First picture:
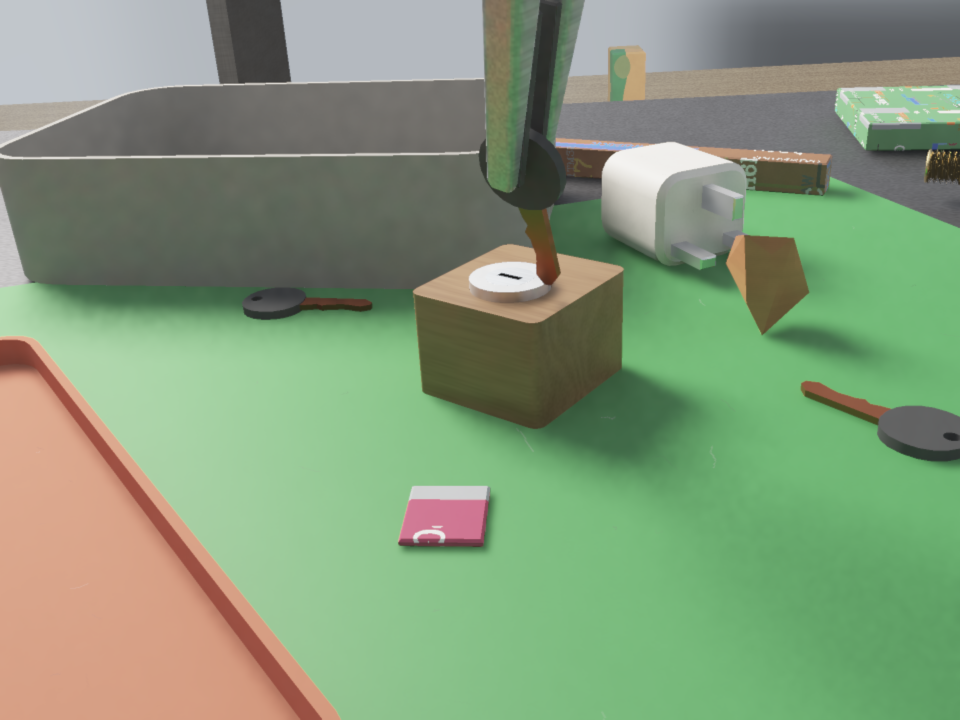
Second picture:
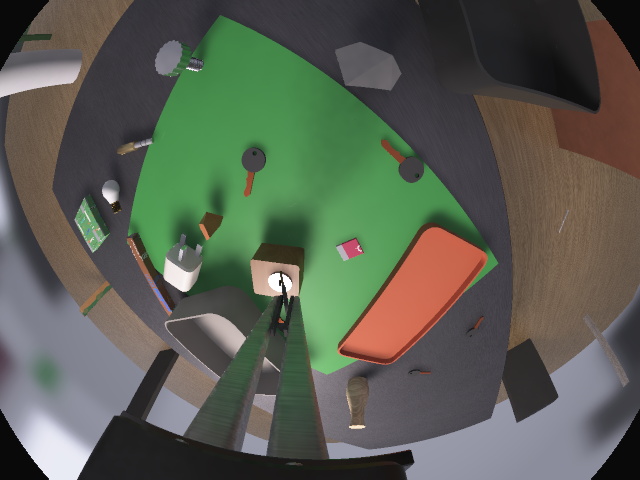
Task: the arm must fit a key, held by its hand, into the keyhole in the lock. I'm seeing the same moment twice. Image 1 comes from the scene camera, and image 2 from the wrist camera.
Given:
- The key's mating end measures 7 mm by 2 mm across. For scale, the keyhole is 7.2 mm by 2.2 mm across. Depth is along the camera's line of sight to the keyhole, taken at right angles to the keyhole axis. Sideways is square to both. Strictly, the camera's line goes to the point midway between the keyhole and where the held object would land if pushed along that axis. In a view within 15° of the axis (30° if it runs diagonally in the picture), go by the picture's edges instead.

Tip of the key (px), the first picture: (549, 282)
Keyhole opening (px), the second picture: (279, 283)

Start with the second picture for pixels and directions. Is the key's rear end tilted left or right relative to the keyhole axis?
Right

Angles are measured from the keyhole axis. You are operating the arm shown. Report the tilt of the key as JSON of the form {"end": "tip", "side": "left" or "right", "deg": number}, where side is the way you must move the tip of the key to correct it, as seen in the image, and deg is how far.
{"end": "tip", "side": "right", "deg": 18}
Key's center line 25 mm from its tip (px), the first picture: (529, 201)
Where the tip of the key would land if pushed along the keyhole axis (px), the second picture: (281, 271)
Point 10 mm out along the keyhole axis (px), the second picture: (277, 290)
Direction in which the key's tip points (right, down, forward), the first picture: [0.23, 0.71, 0.66]
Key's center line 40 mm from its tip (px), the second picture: (286, 305)
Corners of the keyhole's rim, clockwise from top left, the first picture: (496, 275), (501, 272), (523, 277), (518, 280)
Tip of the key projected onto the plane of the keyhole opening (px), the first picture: (549, 287)
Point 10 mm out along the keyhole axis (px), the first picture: (508, 240)

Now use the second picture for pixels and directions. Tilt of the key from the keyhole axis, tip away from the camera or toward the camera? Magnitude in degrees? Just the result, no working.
Away, 8 degrees

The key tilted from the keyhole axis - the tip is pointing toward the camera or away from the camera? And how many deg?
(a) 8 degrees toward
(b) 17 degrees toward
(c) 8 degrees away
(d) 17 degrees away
c
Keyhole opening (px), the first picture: (510, 276)

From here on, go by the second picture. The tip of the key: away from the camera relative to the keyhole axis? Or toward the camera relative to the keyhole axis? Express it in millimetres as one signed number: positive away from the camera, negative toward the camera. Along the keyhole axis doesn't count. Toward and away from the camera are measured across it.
-13.2
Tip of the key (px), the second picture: (280, 272)
